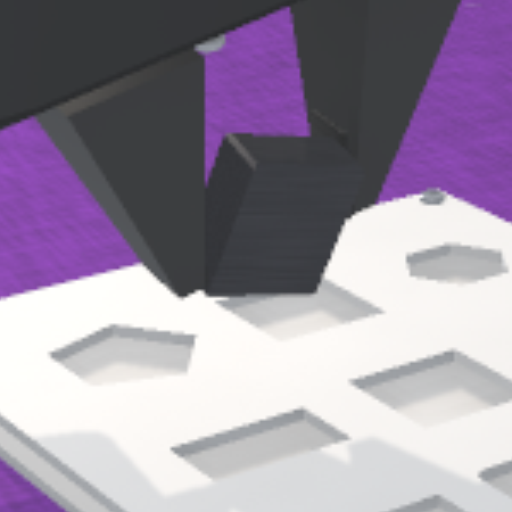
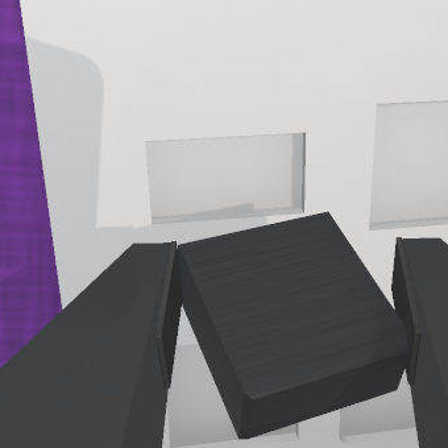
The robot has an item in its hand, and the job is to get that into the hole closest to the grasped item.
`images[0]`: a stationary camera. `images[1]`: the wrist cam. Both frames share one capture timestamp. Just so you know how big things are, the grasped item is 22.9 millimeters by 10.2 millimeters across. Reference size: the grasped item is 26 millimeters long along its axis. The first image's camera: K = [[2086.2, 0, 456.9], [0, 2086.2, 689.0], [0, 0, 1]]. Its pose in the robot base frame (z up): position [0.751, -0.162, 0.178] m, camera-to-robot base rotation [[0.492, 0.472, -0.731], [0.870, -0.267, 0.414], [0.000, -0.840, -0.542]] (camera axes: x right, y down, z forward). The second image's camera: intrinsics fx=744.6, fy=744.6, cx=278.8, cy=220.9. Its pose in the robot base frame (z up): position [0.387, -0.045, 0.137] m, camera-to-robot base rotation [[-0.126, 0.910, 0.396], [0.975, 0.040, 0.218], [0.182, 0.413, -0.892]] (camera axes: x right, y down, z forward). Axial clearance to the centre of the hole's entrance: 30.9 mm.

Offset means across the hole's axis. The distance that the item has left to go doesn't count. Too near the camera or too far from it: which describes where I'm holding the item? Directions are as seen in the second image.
Too near the camera.

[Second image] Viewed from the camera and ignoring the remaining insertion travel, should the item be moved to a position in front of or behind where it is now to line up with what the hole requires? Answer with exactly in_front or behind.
behind

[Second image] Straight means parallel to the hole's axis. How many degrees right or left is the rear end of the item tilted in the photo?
8° right.

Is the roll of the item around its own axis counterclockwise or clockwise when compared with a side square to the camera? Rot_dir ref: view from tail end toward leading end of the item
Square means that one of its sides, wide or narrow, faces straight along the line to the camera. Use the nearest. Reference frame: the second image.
clockwise

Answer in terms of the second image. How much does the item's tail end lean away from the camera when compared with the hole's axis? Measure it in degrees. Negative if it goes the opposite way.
22

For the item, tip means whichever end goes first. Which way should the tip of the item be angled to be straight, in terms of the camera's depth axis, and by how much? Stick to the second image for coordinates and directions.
Away from the camera, 22°
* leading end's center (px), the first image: (246, 280)
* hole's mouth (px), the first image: (260, 443)
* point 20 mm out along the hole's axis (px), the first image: (254, 340)
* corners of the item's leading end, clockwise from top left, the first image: (183, 266), (284, 265), (308, 294), (207, 296)
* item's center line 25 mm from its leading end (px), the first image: (294, 157)
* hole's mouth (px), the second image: (228, 178)
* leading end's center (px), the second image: (251, 249)
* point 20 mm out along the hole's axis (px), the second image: (243, 224)
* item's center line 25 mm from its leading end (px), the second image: (325, 385)
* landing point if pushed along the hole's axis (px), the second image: (226, 173)
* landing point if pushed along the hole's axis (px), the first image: (255, 441)
